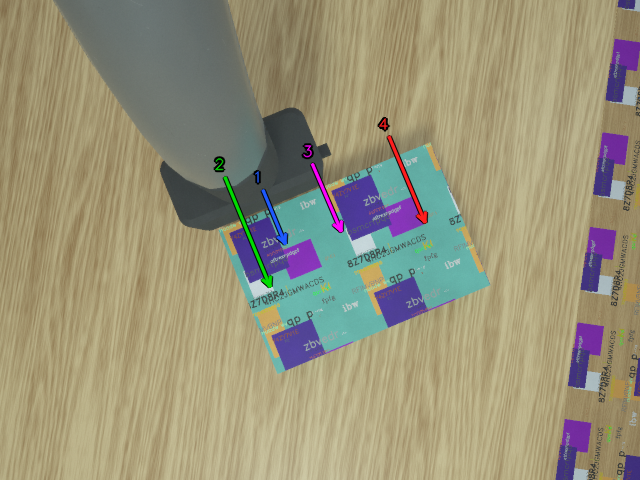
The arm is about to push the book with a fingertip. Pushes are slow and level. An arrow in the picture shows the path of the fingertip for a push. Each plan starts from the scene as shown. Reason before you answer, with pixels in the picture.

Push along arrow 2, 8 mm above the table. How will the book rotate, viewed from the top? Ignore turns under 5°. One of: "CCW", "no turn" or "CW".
Center of mass: (353, 257)
Path: (225, 177) to (269, 285)
Looking along the push, its line passes 82 mm right of the center of mass.
Pushing on the right turns it counterclockwise.
Answer: CCW

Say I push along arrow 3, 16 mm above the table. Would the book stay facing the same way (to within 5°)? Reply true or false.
Center of mass: (353, 257)
Path: (312, 164) to (340, 230)
Looking along the push, its line passes 1 mm right of the center of mass.
That leaves almost no lever to turn it.
Answer: true
